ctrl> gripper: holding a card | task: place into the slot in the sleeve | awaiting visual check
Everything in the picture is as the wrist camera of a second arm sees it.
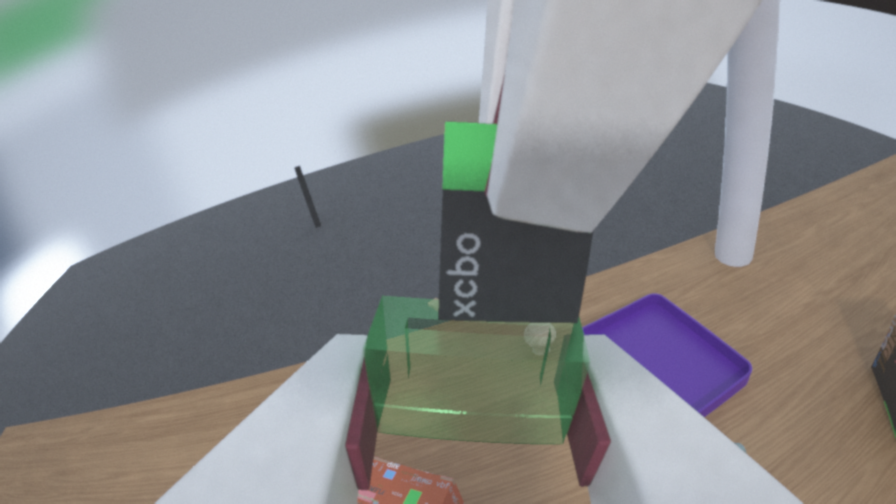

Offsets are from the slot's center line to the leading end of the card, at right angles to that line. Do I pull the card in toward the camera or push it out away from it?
Pull it in toward the camera, 1.1 mm.

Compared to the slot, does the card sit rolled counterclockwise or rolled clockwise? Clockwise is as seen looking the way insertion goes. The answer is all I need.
counterclockwise

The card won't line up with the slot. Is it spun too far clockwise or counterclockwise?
It's spun 5° too far counterclockwise.

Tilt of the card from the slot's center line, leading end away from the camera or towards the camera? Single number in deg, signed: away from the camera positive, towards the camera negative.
-10

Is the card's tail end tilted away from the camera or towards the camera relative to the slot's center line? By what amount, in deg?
away, 10 deg

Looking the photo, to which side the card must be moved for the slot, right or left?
Left

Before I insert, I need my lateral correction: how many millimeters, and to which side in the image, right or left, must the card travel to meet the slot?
5.0 mm, left

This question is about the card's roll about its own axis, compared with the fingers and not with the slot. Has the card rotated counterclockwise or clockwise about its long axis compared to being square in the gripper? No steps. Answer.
clockwise

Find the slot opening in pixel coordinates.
(478, 327)

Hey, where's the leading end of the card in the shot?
(508, 319)

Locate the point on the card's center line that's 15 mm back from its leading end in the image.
(517, 235)

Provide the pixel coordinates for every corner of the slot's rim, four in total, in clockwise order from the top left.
(407, 317), (549, 325), (551, 337), (404, 328)

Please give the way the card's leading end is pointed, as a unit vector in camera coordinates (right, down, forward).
[-0.04, 0.94, 0.34]

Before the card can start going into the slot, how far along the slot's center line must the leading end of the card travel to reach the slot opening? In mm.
1.4 mm

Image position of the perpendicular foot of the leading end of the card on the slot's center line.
(478, 321)

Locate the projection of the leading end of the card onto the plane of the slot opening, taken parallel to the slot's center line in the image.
(508, 326)

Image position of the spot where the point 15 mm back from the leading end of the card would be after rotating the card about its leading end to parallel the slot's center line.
(517, 242)
